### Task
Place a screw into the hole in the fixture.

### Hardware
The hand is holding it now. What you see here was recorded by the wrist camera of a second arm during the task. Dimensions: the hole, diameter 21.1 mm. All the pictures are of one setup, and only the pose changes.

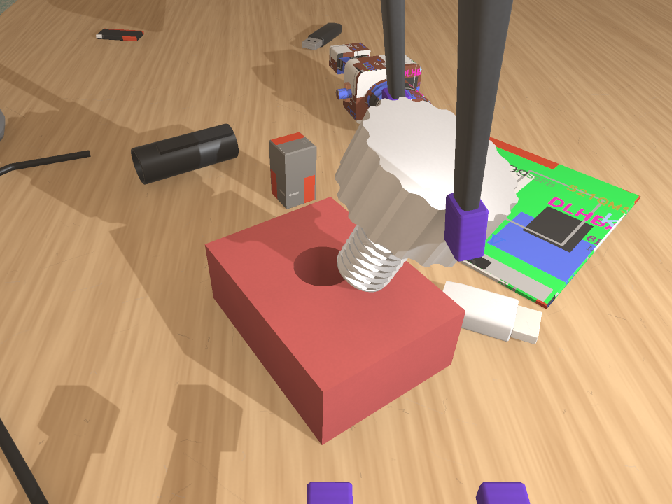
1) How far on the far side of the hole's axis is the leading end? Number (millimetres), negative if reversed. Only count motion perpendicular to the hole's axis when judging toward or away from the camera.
-5.4
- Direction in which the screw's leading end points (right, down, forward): [-0.37, 0.61, 0.70]

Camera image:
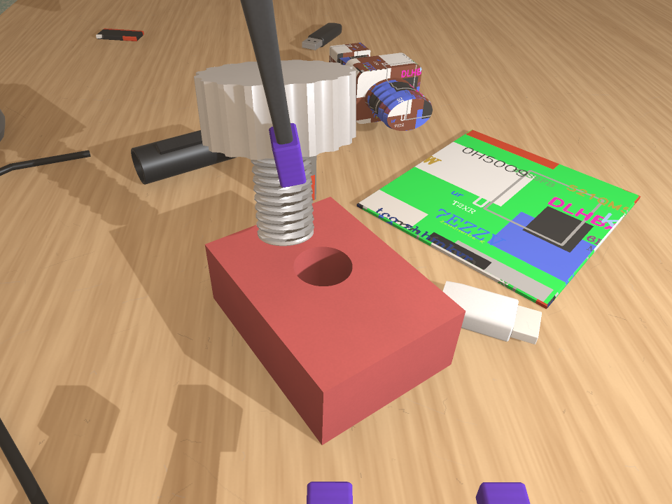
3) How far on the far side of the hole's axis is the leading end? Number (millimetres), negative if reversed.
+3.1
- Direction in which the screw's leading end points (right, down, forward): [0.02, 0.89, 0.46]

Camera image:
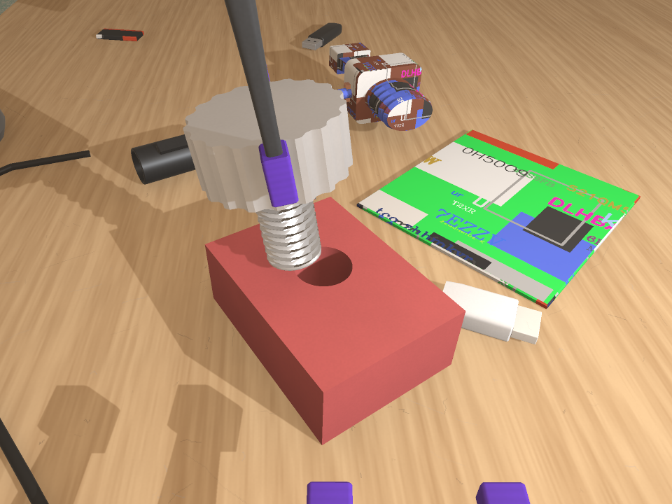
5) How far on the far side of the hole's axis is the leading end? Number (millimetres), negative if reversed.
+1.8
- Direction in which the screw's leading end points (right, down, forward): [0.12, 0.79, 0.61]

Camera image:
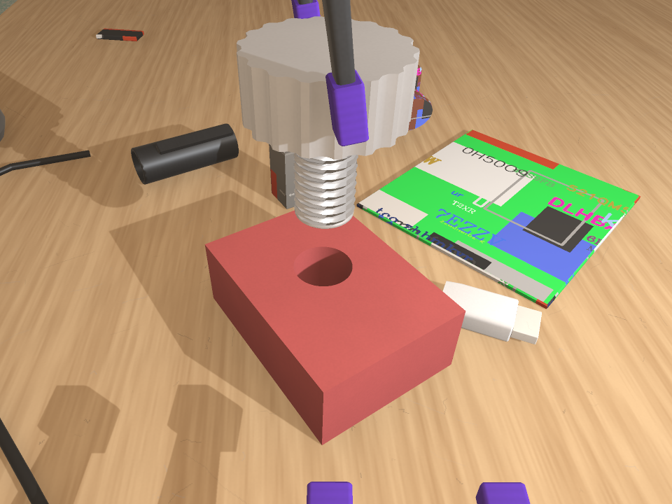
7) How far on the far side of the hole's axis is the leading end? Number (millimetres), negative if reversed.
0.0
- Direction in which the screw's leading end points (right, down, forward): [-0.03, 0.76, 0.65]

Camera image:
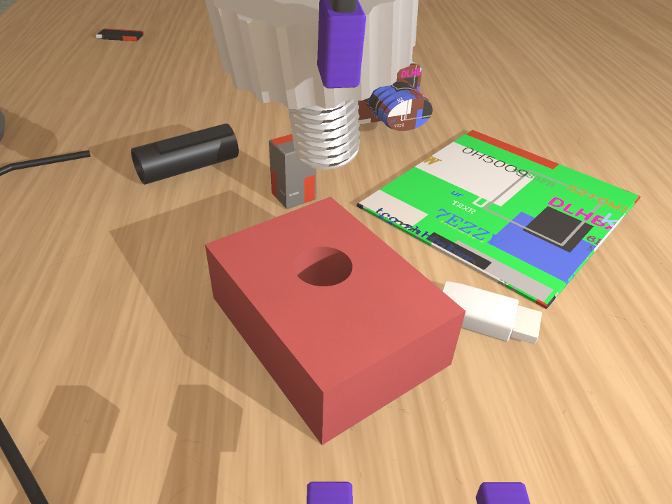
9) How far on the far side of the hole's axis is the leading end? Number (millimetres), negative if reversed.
-0.1
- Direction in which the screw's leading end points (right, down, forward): [0.06, 0.59, 0.81]

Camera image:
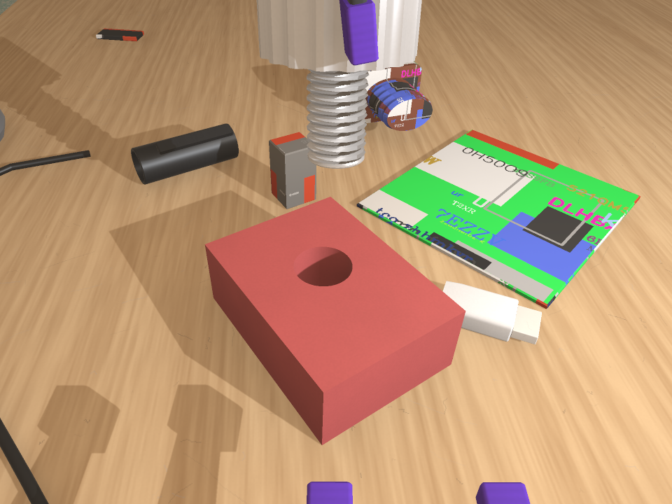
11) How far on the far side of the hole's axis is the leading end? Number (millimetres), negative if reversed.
+16.9
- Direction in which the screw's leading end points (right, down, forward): [-0.01, 0.85, 0.52]

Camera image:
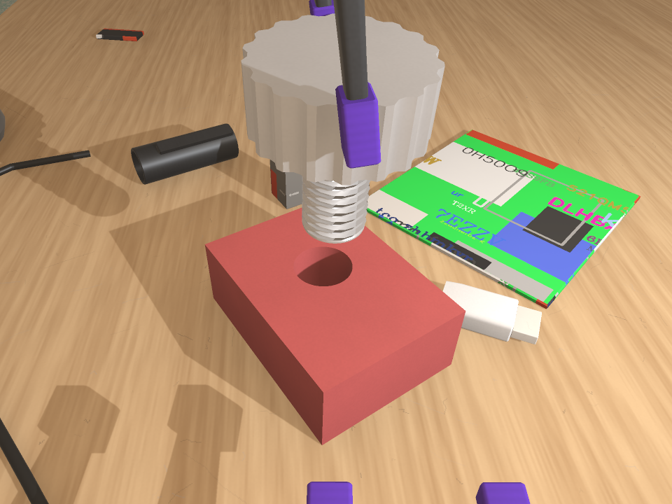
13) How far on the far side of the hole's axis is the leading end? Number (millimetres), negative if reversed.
-10.6
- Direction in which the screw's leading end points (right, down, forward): [-0.04, 0.70, 0.71]

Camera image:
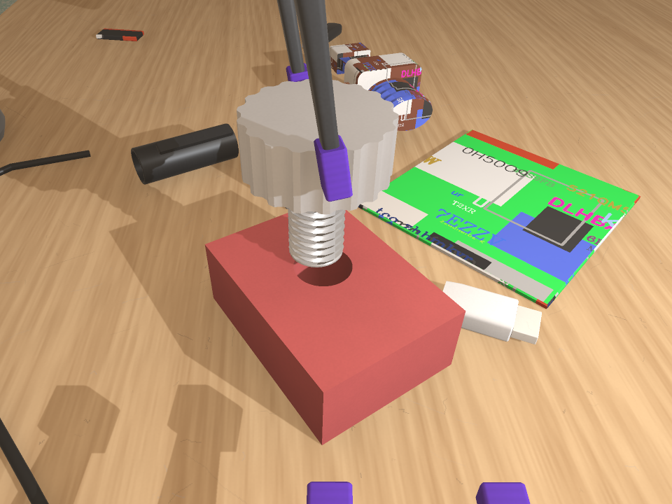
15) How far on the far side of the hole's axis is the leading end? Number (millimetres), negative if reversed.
+5.8
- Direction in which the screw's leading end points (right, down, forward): [-0.03, 0.76, 0.65]
